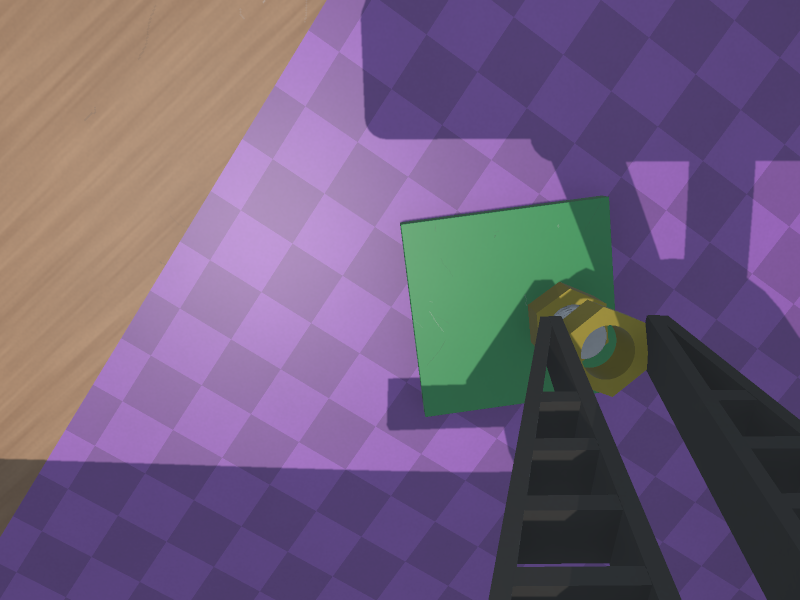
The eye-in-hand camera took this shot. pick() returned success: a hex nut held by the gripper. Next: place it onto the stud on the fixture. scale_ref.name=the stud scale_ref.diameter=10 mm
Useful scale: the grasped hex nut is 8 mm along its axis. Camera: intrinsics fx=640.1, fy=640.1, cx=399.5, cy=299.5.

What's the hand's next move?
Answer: Swing the hex nut's back end 3° left and 3° down in the image, pivoting on its leading end. Then guide it straight on.

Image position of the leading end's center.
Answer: (591, 342)

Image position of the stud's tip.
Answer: (585, 338)

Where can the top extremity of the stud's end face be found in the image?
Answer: (586, 316)

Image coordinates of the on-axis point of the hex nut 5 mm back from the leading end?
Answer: (600, 348)

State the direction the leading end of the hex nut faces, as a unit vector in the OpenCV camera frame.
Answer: [-0.10, -0.17, 0.98]

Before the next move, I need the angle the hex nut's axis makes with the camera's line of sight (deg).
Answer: 26°

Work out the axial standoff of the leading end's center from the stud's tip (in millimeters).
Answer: 4.1 mm
